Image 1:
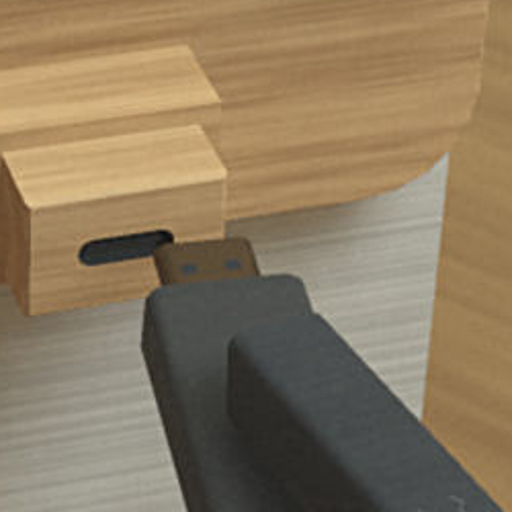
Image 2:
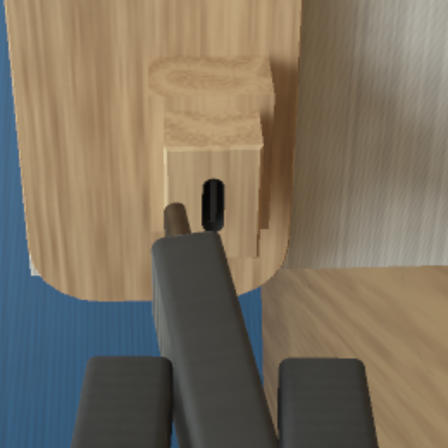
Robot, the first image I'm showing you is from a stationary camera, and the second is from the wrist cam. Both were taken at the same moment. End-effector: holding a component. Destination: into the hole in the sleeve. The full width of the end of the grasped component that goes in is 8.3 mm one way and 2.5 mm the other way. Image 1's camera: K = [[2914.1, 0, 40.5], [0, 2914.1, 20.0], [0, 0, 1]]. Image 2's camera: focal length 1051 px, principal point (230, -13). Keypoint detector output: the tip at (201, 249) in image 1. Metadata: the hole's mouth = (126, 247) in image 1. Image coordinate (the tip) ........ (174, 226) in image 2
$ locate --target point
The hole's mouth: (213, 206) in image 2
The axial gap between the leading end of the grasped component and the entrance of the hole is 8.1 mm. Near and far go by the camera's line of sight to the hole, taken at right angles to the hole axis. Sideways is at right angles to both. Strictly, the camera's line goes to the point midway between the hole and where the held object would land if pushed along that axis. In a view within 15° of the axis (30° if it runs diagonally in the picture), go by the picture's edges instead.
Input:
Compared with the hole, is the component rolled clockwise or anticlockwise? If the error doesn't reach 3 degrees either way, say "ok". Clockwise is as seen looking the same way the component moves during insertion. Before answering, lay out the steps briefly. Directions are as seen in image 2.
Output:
Across its tip, its midline runs from (163, 228) to (185, 225)
Matched to the hole, that would run from (163, 228) to (185, 225)
So it's rolled about 0°
Answer: ok
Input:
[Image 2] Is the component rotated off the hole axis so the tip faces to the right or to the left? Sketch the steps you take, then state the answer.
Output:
Tip at (174, 226)
20 mm back along its center line: (208, 372)
If it were straight, that would be at (176, 363)
The difference has a component of 32.1 px to the right
At about 10.08 px/mm, that's 32.1 / 10.08 = 3.2 mm
Its rear end leans asin(3.2 / 20) = 9° that way, so its tip points to the left
Answer: left
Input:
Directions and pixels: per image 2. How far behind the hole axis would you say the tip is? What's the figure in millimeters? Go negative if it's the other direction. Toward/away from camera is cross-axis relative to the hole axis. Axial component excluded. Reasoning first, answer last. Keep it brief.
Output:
Image 2: tip at (174, 226), hole at (213, 206)
Image 1: tip at (201, 249), hole at (126, 247)
Let g be the gap along the axis, d the offset away from image 2's camera, and s the offset to the right in image 2
s ≈ -4.7 mm
In image 2 it looks 2.1 mm out along the axis: 0.64 g + 0.77 d + 0.02 s = 2.1
In image 1 it looks 2.9 mm out along the axis: 0.64 g - 0.29 d + 0.71 s = 2.9
Solving: g = 8.0 mm, d = -3.8 mm
Answer: -3.8
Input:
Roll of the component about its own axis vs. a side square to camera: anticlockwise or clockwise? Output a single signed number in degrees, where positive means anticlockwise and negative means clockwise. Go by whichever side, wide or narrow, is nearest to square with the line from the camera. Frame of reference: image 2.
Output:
-9
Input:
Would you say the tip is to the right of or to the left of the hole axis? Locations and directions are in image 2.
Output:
left
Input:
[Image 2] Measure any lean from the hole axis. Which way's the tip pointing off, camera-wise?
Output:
Toward the camera.
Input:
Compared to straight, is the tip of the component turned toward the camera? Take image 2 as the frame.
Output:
Yes
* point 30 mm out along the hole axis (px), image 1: (242, 470)
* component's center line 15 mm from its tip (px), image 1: (243, 383)
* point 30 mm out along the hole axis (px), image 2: (225, 404)
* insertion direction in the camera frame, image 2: [-0.06, -0.47, 0.88]
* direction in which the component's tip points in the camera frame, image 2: [-0.21, -0.54, 0.81]
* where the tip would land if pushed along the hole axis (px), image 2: (173, 182)
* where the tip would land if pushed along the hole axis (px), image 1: (170, 194)
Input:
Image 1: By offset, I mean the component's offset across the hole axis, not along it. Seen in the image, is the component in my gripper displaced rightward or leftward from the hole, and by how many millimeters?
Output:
Rightward, 5.5 mm
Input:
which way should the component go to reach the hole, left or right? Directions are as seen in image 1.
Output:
left
